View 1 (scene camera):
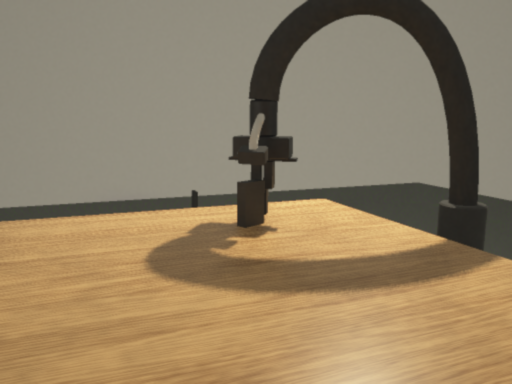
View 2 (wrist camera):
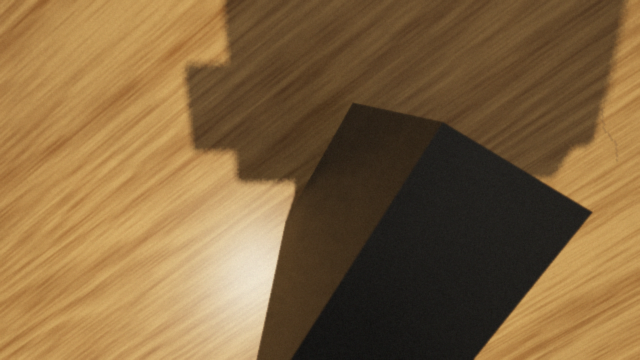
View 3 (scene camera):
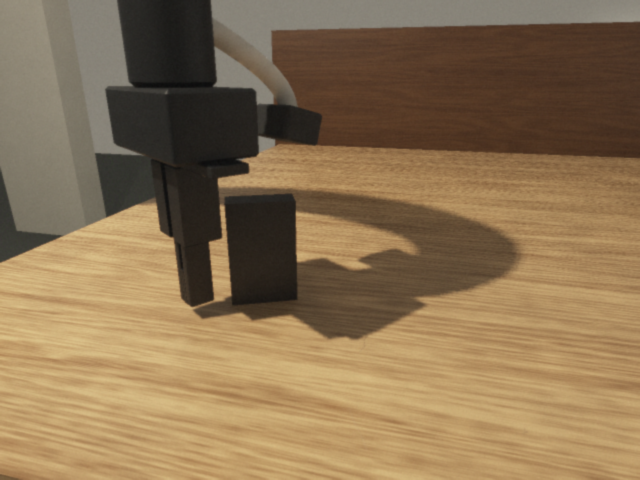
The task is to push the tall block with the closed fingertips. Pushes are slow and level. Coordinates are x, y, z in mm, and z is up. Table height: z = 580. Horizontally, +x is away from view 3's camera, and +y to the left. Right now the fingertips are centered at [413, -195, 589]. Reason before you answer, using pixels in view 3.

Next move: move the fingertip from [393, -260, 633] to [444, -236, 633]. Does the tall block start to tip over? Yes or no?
Center of mass: [262, 249]
Path: [285, 253] to [257, 227]
The push is 53 mm up, and the edge of the base is 12 mm past the center of mass.
Tipping takes table friction over about 0.2, and most tables have more.
Answer: Yes
